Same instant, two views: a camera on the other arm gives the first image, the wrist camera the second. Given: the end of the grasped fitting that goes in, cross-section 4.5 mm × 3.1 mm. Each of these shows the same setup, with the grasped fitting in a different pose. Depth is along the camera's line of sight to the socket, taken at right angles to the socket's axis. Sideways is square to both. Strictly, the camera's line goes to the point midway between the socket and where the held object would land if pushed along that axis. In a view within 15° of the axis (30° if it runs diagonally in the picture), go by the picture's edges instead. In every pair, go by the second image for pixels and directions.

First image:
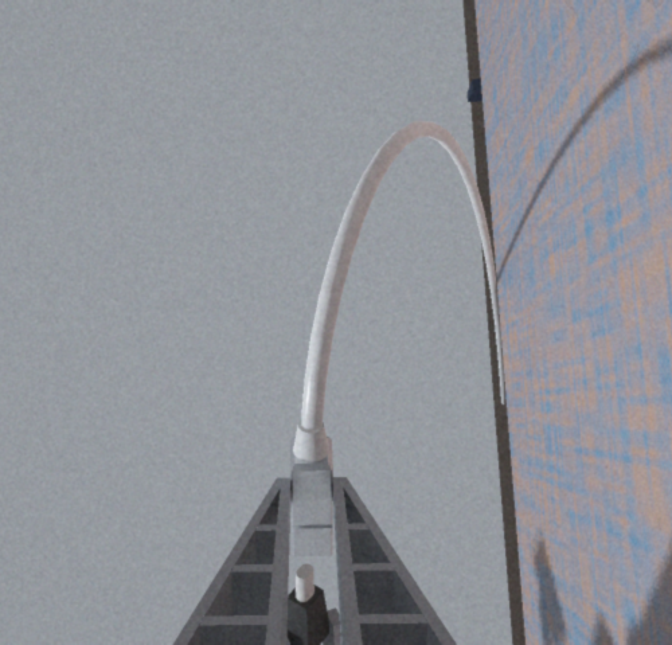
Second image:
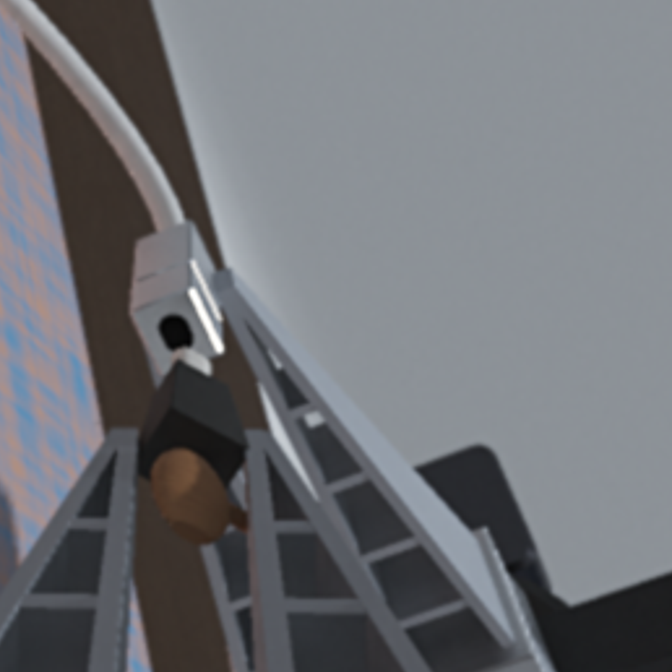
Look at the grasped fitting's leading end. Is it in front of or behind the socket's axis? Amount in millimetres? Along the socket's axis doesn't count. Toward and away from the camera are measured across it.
in front, 0.7 mm

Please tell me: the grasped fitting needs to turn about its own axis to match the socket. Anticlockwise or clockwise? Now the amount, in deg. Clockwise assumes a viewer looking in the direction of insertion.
clockwise, 36°

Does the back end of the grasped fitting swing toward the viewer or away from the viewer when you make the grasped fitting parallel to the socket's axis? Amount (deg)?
0°

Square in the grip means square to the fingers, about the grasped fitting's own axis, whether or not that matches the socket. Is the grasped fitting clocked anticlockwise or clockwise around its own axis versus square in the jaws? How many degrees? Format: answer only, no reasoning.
clockwise, 30°

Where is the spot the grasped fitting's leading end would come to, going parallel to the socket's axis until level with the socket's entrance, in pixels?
(189, 327)

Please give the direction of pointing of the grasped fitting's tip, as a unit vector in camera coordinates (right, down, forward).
[0.05, -0.29, 0.95]

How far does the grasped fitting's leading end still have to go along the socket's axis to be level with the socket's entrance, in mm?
9.5 mm

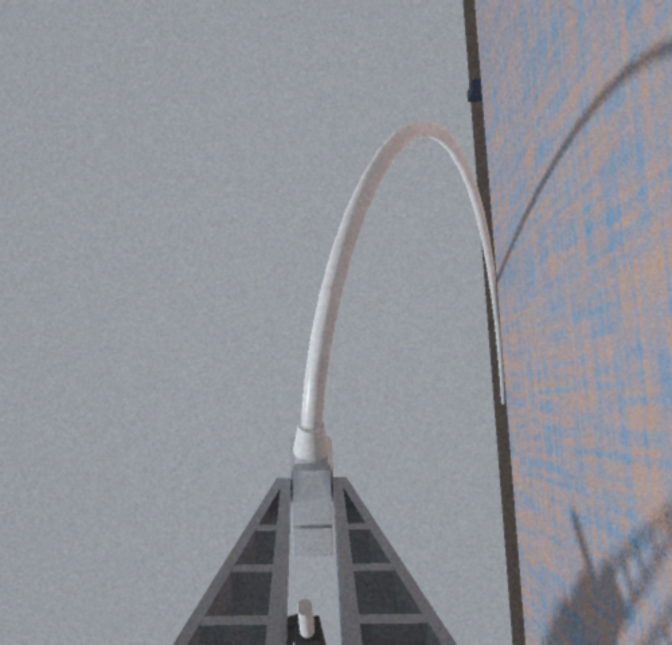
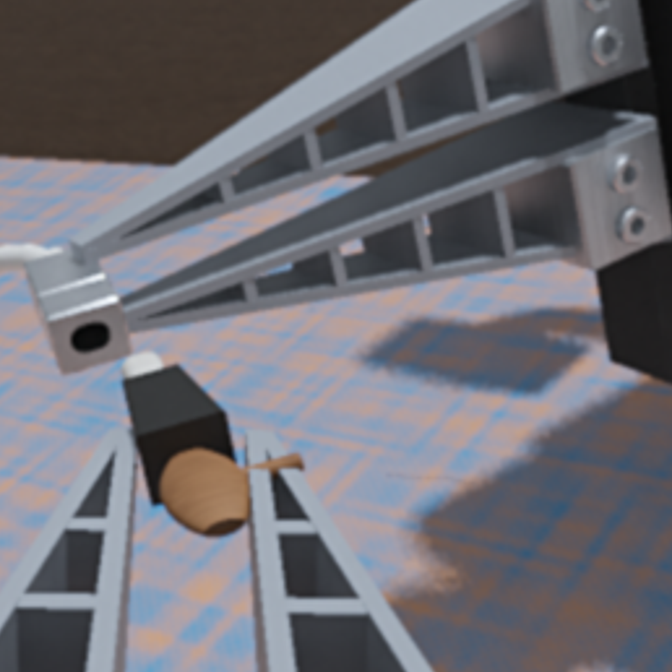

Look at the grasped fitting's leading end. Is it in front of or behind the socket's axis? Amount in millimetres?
in front, 1.1 mm

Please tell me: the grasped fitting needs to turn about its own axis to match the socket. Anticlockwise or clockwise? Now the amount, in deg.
anticlockwise, 1°

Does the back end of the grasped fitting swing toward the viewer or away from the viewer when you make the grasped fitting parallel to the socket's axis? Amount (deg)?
toward, 3°

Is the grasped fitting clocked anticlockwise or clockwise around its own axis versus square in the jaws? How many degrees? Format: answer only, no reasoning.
anticlockwise, 11°

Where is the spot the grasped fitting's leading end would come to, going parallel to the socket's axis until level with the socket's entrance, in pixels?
(112, 316)

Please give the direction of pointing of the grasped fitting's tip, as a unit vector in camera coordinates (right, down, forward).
[-0.19, -0.27, 0.94]

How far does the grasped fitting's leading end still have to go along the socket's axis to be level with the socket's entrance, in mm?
16.9 mm

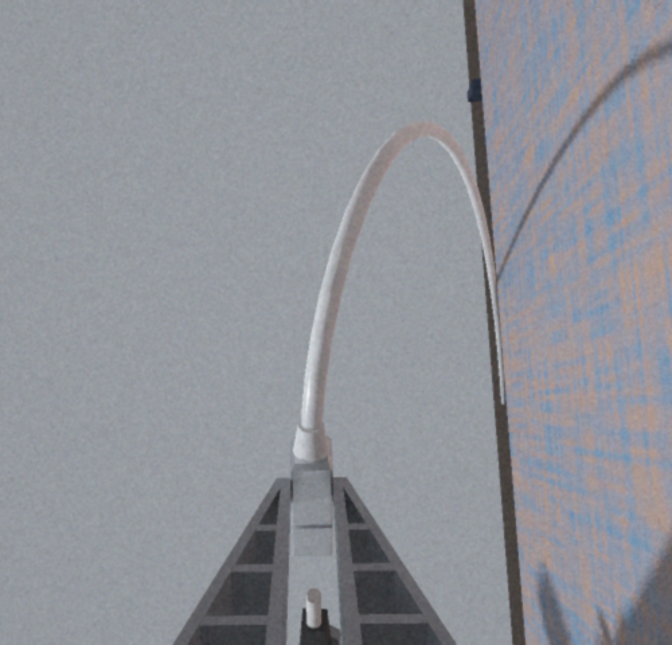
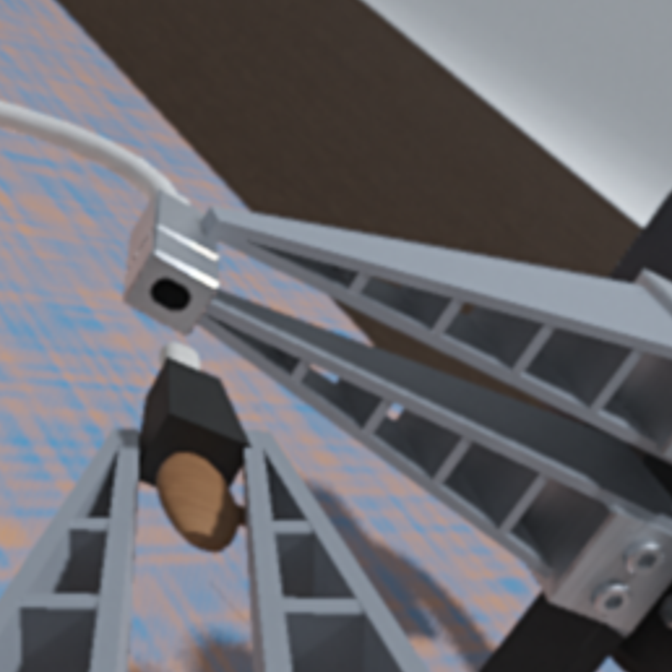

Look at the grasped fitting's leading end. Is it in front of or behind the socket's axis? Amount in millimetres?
behind, 0.8 mm

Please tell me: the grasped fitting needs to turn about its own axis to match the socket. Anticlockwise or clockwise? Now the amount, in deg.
clockwise, 4°

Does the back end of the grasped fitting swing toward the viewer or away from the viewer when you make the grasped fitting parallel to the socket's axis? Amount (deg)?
toward, 3°

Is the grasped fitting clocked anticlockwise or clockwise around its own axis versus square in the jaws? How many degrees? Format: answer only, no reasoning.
clockwise, 26°

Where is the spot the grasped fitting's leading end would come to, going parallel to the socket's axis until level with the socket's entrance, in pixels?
(180, 301)

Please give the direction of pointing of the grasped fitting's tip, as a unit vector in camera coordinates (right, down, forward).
[-0.01, -0.34, 0.94]

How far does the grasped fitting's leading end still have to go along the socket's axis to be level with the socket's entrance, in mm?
15.5 mm
